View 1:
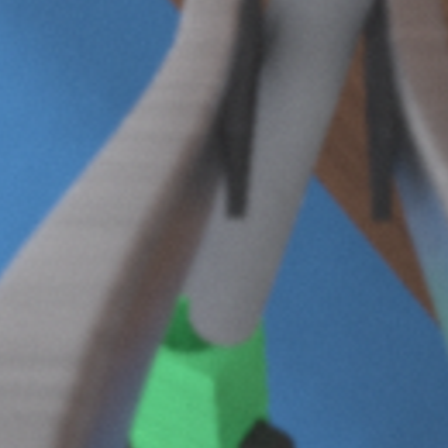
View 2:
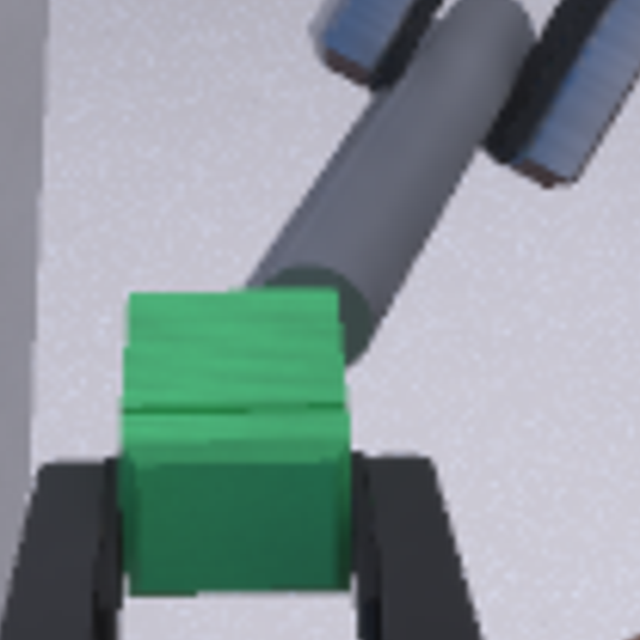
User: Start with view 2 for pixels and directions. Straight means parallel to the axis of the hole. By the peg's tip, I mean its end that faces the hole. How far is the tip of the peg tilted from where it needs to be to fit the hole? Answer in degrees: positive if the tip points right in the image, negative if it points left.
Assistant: -17.3°

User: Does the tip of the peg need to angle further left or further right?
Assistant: Further right

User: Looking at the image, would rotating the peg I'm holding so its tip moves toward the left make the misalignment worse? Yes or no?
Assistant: Yes

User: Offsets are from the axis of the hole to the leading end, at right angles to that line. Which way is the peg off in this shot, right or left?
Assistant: It's off to the right.

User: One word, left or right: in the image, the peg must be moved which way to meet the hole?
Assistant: left

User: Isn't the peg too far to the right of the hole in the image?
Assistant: Yes
